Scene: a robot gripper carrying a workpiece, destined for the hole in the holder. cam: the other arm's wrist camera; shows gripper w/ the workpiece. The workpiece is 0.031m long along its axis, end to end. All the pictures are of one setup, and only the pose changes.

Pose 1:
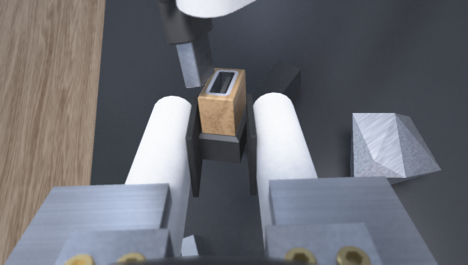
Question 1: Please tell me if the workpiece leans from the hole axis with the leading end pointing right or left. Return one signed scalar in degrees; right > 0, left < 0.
5.0
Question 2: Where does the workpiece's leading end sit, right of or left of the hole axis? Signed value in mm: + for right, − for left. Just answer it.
-6
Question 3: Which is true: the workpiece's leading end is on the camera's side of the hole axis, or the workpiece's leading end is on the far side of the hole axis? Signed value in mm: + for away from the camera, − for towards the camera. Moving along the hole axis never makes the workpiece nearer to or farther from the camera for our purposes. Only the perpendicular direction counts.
-5
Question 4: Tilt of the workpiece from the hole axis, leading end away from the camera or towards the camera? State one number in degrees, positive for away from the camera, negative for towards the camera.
-12.5
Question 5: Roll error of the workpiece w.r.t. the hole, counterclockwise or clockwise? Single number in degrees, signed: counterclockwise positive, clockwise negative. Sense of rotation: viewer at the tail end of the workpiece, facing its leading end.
-1.8
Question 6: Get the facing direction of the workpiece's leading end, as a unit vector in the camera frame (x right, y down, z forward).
[0.16, 0.88, 0.45]
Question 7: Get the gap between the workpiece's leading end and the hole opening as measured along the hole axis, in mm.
4 mm

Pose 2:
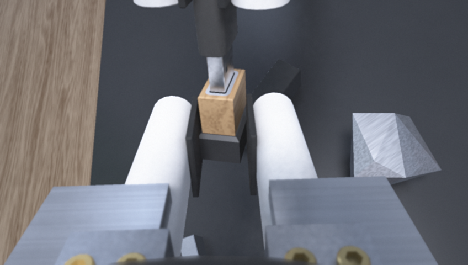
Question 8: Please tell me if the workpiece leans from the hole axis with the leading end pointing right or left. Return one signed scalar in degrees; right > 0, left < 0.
0.0
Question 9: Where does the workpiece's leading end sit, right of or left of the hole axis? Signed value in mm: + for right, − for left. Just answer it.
0
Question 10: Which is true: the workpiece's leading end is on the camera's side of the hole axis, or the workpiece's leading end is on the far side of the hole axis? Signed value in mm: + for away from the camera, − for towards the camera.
0
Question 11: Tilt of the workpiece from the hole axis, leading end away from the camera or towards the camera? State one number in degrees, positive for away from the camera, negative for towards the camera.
0.0
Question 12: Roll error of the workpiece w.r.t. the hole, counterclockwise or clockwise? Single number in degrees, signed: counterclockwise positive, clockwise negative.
0.0
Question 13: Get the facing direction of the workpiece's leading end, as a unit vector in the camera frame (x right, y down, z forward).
[0.05, 0.78, 0.63]
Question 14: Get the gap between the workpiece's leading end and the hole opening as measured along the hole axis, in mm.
0 mm

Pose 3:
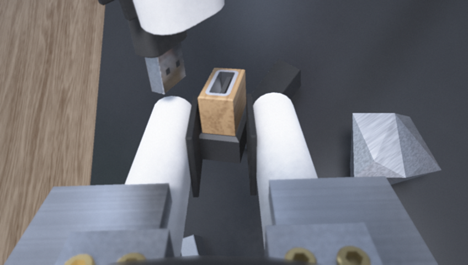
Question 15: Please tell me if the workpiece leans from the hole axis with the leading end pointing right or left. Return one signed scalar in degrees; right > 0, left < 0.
-0.8
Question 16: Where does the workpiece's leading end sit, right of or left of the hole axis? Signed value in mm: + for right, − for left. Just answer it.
-16
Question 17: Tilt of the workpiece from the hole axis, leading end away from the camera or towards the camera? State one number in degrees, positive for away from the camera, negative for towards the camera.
-2.2
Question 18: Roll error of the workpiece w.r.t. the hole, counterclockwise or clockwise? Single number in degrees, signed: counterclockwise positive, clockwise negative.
-11.6
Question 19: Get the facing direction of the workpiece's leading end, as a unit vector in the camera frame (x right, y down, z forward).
[0.04, 0.80, 0.60]
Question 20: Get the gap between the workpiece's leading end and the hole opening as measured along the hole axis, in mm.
0 mm

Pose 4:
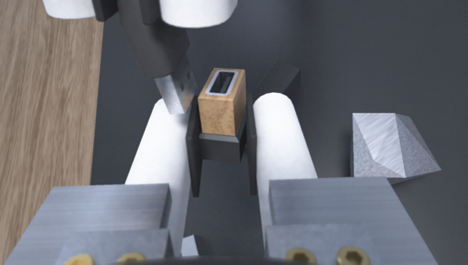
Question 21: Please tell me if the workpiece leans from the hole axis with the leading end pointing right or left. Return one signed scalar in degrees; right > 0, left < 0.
10.0
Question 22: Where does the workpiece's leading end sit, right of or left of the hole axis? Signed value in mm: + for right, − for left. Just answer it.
-11
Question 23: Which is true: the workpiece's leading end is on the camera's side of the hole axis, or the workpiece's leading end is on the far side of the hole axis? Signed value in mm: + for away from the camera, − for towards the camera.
-12
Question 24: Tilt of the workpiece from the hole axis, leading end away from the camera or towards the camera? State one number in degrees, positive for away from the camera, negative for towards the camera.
-1.7
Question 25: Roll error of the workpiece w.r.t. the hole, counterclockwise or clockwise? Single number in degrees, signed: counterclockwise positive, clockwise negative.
1.7
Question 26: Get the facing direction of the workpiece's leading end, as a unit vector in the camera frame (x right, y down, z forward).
[0.23, 0.76, 0.61]
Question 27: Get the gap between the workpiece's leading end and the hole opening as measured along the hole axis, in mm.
3 mm

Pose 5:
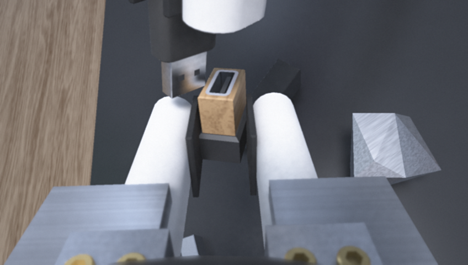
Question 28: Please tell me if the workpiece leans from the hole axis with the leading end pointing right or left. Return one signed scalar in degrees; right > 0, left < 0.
-8.3
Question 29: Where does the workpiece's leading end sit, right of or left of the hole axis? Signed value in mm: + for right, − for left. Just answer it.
-11
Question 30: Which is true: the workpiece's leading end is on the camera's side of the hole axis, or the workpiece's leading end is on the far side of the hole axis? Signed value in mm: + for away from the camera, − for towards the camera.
-3
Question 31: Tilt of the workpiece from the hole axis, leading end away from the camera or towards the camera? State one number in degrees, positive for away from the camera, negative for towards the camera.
2.5
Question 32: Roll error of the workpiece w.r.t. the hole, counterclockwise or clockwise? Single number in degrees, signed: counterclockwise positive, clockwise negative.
-34.1
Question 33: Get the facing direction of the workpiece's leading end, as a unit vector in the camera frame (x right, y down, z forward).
[-0.10, 0.76, 0.64]
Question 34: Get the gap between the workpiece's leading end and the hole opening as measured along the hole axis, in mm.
1 mm

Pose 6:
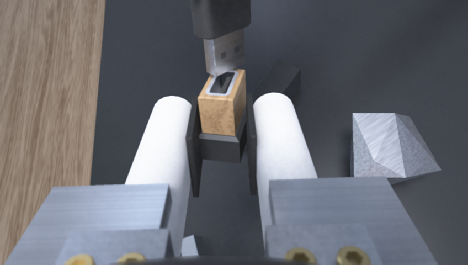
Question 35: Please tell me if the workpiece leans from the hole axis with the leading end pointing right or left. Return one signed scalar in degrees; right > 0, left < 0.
-0.4
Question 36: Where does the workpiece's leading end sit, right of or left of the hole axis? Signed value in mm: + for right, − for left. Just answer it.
1
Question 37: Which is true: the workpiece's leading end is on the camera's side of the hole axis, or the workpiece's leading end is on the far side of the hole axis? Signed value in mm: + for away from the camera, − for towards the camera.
4
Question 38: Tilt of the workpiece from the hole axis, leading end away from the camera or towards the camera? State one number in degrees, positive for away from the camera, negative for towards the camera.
-2.2
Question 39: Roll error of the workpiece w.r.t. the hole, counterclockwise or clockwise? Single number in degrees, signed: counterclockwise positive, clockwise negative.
-33.8
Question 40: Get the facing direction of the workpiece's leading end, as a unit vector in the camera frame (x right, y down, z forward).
[0.05, 0.80, 0.60]
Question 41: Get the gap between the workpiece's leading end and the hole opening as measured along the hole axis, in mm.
2 mm

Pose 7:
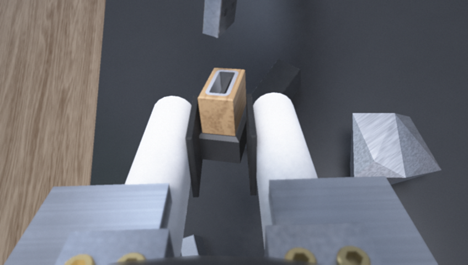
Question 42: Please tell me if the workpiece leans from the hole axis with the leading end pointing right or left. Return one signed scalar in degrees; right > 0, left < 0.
-9.8
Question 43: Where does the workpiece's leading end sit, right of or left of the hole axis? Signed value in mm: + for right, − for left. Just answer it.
0
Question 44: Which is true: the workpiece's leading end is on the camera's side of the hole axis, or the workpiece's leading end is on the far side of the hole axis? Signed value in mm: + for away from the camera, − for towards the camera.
0
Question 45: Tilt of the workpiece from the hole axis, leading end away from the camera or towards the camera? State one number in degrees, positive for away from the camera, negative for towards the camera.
3.2
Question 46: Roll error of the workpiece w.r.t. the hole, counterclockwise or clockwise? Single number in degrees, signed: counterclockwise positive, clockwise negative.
-8.0
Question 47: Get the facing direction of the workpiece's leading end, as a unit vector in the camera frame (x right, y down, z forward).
[-0.12, 0.75, 0.66]
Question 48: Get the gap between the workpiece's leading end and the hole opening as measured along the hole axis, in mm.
17 mm

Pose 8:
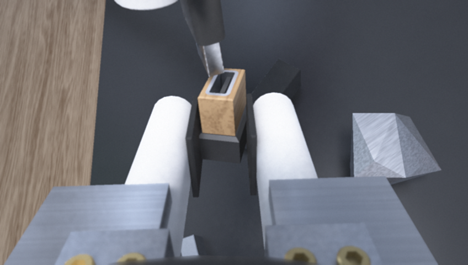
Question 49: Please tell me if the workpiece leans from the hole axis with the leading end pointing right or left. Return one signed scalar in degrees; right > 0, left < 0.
3.8
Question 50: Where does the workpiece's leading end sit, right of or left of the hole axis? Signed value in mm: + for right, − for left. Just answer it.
-3
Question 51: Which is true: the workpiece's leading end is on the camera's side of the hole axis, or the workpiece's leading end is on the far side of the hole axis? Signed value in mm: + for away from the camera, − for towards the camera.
1
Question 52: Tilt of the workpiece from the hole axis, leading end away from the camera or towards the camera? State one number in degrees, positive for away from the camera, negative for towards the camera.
11.8
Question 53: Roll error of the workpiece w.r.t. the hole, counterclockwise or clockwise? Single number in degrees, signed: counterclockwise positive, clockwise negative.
30.9
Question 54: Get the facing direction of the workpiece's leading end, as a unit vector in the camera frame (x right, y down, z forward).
[0.10, 0.63, 0.77]
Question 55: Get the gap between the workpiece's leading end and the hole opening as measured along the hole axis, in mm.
6 mm
